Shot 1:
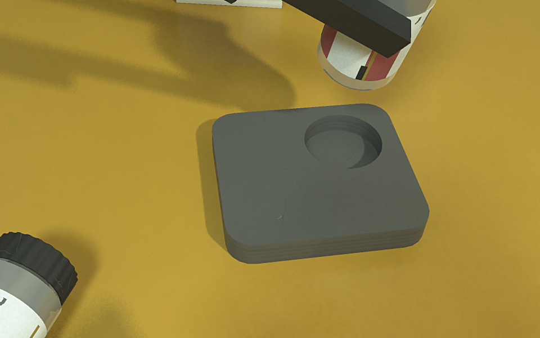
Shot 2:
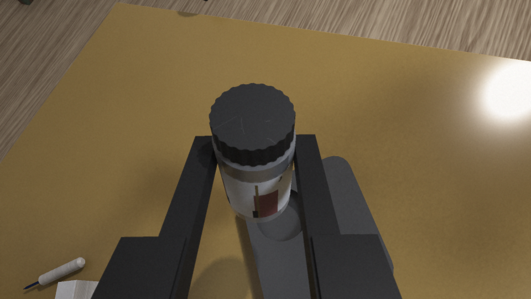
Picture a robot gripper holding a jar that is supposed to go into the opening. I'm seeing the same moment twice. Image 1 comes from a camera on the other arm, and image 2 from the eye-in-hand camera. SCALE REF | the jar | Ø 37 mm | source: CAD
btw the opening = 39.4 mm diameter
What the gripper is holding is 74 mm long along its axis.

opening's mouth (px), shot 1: [343, 140]
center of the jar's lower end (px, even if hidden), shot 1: [356, 58]
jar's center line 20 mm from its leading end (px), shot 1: [369, 29]
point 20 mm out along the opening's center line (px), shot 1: [348, 110]
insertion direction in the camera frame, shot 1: [-0.04, 0.69, 0.72]
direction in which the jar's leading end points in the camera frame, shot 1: [-0.15, 0.45, 0.88]
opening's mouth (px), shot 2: [281, 213]
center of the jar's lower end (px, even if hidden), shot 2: [258, 194]
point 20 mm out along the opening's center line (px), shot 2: [273, 206]
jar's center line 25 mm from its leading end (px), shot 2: [257, 173]
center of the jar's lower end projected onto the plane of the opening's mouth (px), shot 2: [280, 213]
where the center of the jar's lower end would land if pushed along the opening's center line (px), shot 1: [343, 139]

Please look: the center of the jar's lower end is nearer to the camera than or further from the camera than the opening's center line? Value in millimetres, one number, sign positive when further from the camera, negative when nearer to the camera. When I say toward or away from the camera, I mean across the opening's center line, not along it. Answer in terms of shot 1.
1

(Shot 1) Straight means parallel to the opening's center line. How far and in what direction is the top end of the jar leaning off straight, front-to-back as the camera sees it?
16° toward the camera

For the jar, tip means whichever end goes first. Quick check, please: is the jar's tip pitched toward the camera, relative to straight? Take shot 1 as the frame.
No

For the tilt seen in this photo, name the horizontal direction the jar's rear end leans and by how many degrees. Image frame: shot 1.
Right, 10°

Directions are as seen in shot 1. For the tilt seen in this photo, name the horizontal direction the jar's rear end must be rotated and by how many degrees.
Left, 10°

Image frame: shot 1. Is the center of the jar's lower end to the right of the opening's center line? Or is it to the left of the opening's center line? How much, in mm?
0 mm

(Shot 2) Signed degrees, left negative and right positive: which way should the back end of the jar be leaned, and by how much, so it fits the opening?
-16°

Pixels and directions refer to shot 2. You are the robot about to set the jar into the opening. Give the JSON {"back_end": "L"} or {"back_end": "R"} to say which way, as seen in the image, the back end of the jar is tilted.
{"back_end": "R"}
